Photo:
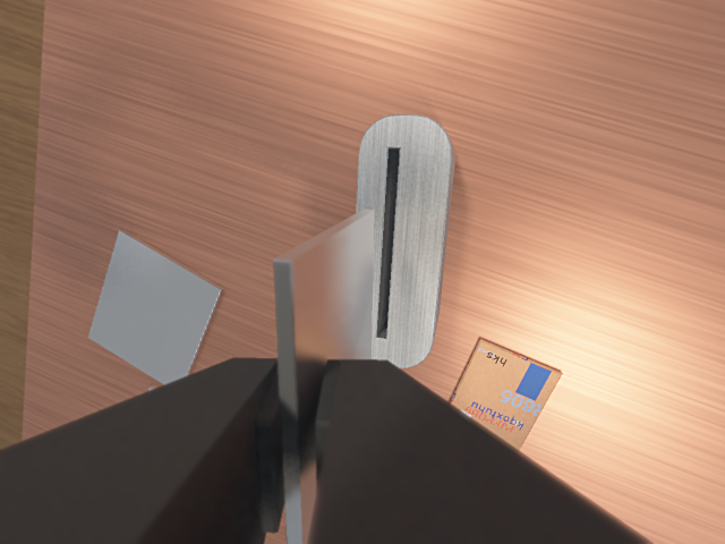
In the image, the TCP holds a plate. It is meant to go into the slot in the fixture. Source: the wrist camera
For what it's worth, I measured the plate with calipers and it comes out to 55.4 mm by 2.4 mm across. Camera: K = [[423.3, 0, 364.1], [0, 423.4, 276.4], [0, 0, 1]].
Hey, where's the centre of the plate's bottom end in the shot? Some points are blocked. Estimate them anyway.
(367,323)
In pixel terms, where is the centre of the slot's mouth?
(387,249)
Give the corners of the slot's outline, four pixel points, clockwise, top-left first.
(388,148), (399,148), (386,339), (376,337)
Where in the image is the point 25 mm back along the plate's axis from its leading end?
(340,372)
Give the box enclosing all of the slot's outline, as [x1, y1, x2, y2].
[376, 148, 399, 339]
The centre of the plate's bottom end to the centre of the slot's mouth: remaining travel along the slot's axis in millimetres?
Hard to tell when looking along the axis: roughly 16 to 30 mm. A side view would settle it.
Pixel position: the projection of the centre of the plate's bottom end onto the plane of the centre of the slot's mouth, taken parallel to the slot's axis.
(385,295)
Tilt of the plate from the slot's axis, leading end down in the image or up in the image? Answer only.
up
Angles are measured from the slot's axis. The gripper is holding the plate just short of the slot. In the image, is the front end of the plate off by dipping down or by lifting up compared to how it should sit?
up
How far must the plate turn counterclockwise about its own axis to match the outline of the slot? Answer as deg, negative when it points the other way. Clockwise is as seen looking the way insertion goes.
-2
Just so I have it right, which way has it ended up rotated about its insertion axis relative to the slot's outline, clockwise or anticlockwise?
Anticlockwise
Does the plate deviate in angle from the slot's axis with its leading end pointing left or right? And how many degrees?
1° left
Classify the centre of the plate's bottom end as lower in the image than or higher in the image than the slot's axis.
lower
